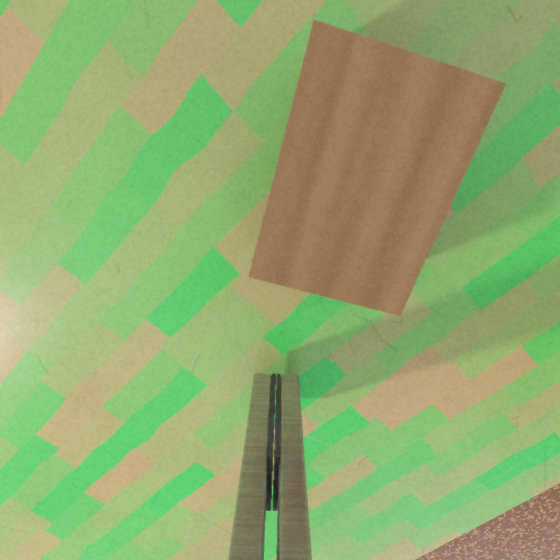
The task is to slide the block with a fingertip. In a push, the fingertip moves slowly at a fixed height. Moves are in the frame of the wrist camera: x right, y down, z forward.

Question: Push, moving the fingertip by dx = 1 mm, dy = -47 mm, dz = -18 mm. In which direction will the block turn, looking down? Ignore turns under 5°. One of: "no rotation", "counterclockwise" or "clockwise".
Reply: clockwise

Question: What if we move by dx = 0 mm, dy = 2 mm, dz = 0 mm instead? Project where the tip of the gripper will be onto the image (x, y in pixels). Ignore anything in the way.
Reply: [275, 402]
